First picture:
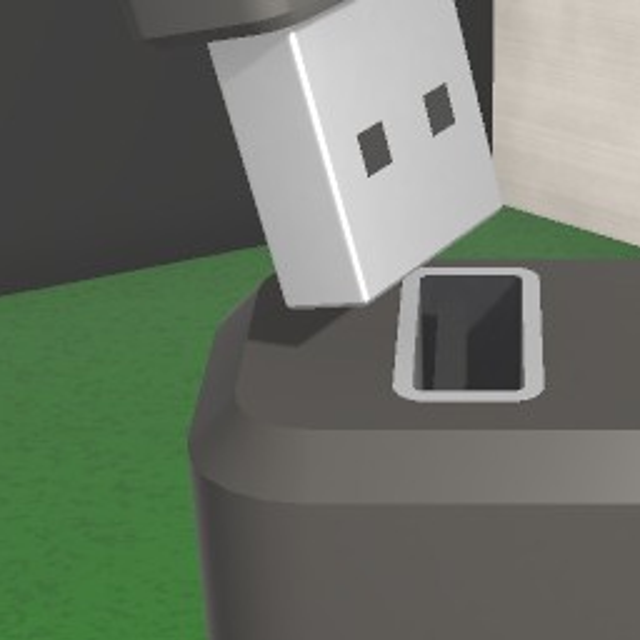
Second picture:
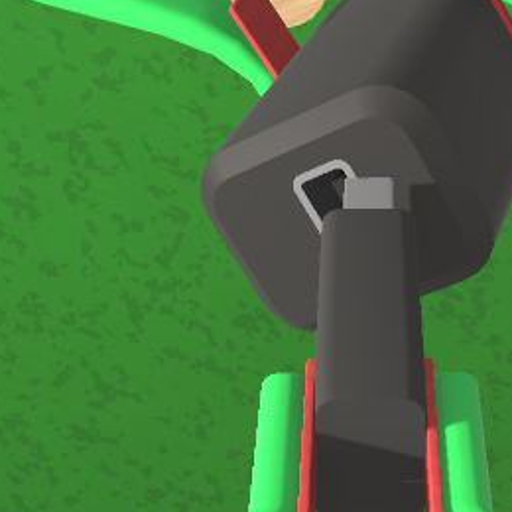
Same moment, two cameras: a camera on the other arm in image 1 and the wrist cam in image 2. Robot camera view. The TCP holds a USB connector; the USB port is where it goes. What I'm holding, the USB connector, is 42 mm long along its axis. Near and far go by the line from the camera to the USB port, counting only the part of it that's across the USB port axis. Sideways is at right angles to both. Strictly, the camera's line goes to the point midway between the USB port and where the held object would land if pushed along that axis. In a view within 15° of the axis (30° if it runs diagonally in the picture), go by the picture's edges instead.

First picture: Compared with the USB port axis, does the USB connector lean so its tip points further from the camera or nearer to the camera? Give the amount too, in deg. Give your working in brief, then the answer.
If it were straight, the USB connector would be seen about 67° from end-on
It's seen about 75° from end-on
Its back end leans 75 - 67 = 8° further from the camera, so its tip points nearer to the camera
Answer: Nearer, 8°
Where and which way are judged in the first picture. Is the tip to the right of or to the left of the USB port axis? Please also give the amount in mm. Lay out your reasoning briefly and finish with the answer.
Tip at x=399, y=258, USB port at x=469, y=330
Gap along the axis ≈ 3.5 mm
Pushed straight in, it lands at x=401, y=330
Its miss has a component of 68.0 px to the left
Scale that way ≈ 21.67 px/mm
Offset = 68.0 / 21.67 = 3.1 mm
Answer: Left, 3.1 mm
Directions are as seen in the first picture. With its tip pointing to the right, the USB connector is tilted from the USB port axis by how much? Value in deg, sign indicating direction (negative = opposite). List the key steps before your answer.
Tip at x=399, y=258
10 mm back along its center line: x=338, y=33
If it were straight, that would be at x=392, y=33
The difference has a component of 54.6 px to the left
At about 23.65 px/mm, that's 54.6 / 23.65 = 2.3 mm
Its back end leans asin(2.3 / 10) = 13° that way, so its tip points to the right
Answer: 13
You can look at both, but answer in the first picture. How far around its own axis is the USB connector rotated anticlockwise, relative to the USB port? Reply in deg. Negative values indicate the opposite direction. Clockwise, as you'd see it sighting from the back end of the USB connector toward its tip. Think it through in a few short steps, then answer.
Across its tip, its midline runs from x=359, y=261 to x=440, y=255
Matched to the USB port, that would run from x=351, y=269 to x=447, y=247
So it's rolled about 30° clockwise
Answer: -30
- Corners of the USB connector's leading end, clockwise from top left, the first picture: x=284, y=311, x=427, y=215, x=506, y=208, x=367, y=307
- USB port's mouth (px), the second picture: x=351, y=227
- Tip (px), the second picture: x=368, y=233
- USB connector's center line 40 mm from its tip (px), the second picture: x=370, y=485
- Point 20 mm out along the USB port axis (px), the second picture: x=290, y=332
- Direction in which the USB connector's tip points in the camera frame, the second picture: [0.00, -0.50, 0.86]
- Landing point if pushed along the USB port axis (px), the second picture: x=378, y=216
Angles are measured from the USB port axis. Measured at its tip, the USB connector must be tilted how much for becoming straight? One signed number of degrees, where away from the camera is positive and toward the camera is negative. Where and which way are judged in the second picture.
-8°
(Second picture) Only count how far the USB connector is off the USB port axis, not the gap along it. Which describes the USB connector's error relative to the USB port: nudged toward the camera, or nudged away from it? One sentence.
It's nudged toward the camera.
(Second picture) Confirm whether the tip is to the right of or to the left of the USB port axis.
Right
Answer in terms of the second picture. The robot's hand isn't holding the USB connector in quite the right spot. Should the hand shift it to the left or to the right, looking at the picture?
It should shift it to the left.
